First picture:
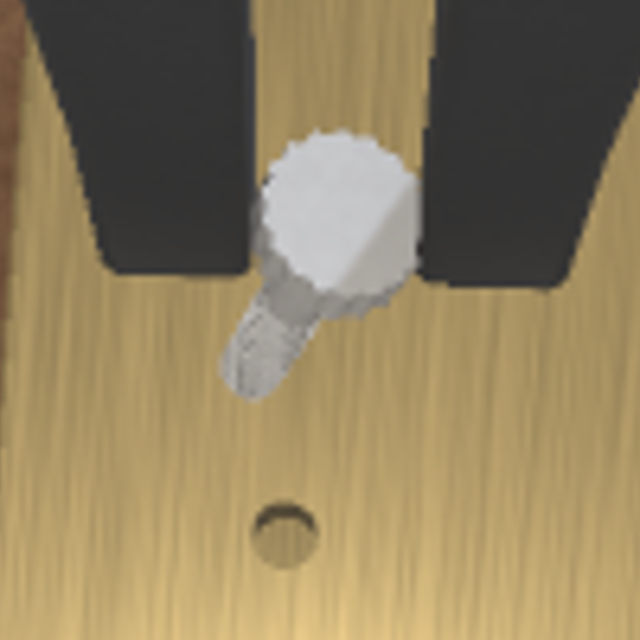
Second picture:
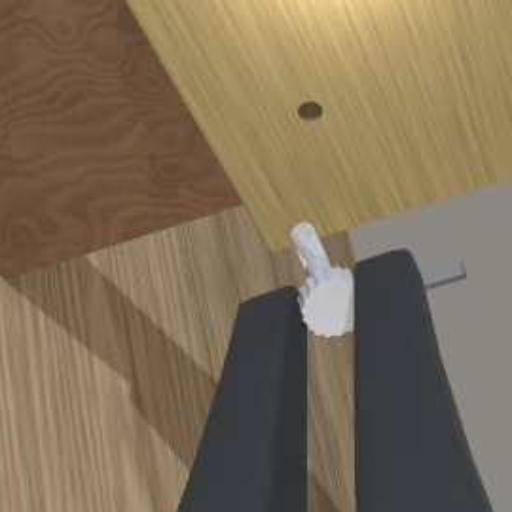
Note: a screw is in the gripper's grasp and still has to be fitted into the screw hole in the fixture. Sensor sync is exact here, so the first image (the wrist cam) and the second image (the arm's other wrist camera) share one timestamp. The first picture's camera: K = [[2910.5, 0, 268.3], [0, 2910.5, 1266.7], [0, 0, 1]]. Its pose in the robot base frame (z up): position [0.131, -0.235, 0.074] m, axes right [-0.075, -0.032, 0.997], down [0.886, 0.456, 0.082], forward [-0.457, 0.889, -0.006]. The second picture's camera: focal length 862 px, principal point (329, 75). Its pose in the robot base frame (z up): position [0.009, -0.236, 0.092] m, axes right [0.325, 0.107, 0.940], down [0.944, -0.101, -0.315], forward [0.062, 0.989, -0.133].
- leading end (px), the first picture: (250, 370)
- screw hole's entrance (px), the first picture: (284, 535)
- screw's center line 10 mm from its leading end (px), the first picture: (307, 277)
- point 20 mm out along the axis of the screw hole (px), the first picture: (282, 460)
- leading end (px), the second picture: (302, 232)
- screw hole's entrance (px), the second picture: (310, 111)
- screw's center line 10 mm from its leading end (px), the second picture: (321, 276)
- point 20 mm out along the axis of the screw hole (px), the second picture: (319, 205)
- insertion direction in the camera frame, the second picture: [-0.08, -0.58, 0.81]
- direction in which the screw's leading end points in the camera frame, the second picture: [-0.24, -0.32, 0.92]
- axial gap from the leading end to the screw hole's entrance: 26.5 mm
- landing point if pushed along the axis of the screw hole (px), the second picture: (293, 101)
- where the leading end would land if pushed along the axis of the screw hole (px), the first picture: (258, 484)
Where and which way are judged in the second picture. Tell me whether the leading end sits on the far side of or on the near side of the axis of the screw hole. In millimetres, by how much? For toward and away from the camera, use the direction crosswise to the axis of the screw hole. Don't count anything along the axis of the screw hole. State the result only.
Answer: 2.1 mm to the near side
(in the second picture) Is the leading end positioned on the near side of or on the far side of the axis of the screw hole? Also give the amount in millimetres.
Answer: 2.1 mm to the near side
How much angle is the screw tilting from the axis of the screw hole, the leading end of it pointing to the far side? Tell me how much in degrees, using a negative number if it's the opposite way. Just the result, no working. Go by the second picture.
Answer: 15
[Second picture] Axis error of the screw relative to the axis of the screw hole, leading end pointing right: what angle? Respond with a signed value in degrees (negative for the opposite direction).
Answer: -10
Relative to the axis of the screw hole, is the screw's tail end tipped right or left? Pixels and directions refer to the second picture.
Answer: right
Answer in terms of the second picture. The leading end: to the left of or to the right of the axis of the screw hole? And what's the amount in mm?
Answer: 2.4 mm left
